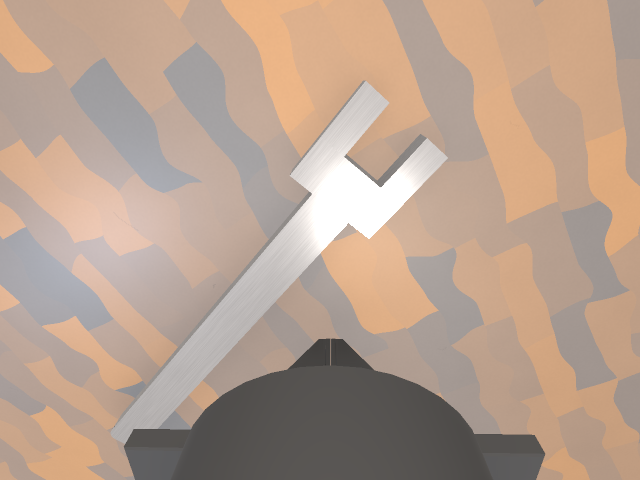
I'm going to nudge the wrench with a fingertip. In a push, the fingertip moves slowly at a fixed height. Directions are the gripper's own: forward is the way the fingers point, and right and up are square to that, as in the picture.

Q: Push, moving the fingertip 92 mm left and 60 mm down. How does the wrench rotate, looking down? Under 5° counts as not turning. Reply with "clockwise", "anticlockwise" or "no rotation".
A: no rotation
